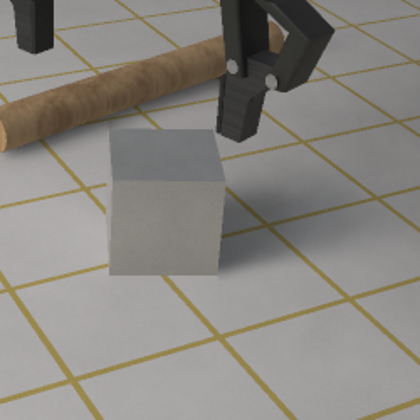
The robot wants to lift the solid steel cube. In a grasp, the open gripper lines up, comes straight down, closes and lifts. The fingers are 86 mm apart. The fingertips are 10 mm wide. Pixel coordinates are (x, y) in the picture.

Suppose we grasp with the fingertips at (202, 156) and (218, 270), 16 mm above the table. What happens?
It's held firmly, and lifts cleanly.
